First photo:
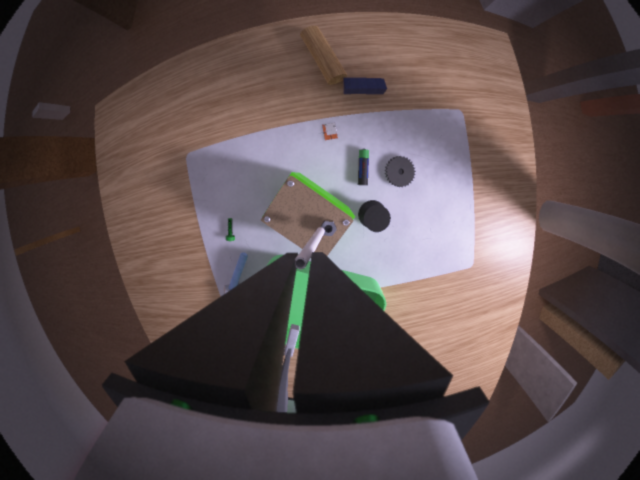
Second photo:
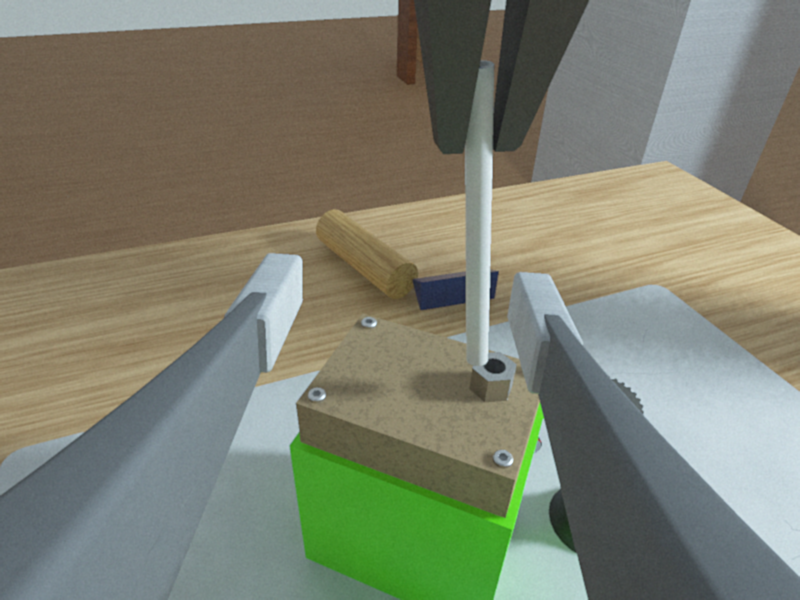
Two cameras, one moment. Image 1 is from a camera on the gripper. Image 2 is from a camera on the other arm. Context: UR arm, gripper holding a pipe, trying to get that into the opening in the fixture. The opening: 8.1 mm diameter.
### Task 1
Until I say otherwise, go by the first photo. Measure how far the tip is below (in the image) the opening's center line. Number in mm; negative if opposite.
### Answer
+1

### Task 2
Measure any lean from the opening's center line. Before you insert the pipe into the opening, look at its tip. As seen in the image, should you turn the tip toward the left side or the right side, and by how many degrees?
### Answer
The left side, 5 degrees

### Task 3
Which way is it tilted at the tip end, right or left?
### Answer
right

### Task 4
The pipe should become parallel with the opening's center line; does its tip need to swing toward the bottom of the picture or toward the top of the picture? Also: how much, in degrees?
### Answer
Up, 3°

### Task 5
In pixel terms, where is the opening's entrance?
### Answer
(328, 228)

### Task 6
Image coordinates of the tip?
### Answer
(320, 231)

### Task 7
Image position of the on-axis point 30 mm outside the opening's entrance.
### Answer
(328, 236)

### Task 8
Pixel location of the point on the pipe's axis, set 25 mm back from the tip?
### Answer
(317, 236)

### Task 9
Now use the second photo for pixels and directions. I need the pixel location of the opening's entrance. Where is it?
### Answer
(494, 366)

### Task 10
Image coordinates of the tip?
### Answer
(476, 358)

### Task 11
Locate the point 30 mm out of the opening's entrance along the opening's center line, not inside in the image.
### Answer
(506, 298)

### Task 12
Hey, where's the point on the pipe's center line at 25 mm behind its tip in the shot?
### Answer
(477, 300)

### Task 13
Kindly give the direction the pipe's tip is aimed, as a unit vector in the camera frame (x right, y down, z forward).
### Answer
[0.07, 0.81, 0.59]

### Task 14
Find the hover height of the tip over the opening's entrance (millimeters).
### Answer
6 mm

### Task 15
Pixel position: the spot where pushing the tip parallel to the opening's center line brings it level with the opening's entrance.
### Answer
(475, 370)

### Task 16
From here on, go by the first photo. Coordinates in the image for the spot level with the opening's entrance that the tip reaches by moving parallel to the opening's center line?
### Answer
(320, 229)
